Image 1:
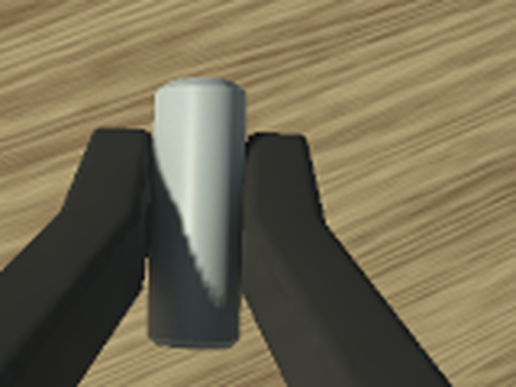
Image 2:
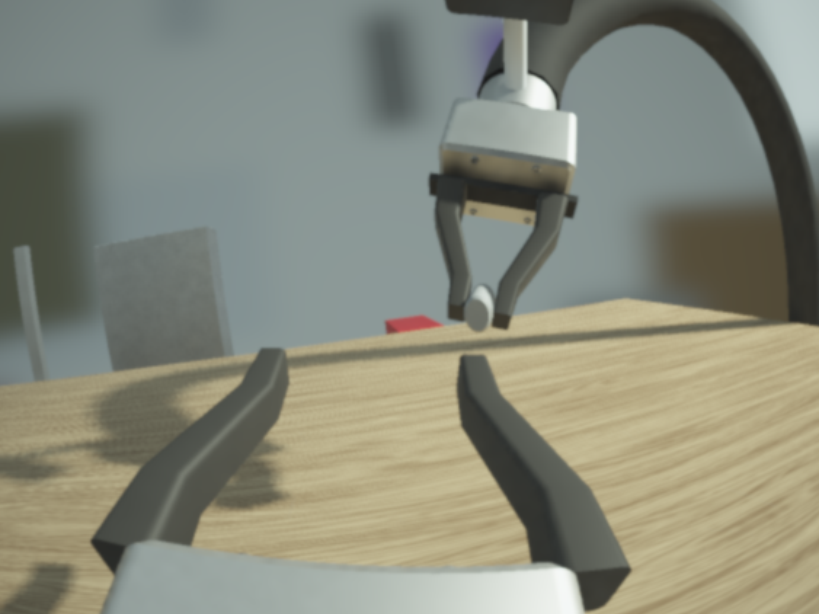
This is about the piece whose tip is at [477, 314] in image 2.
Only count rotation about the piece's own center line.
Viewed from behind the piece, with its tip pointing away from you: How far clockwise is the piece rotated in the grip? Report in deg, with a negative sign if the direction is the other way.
+15.7
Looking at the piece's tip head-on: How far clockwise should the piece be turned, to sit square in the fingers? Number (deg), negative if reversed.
+15.7
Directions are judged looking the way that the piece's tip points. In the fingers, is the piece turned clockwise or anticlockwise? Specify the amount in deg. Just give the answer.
clockwise, 15.7 deg
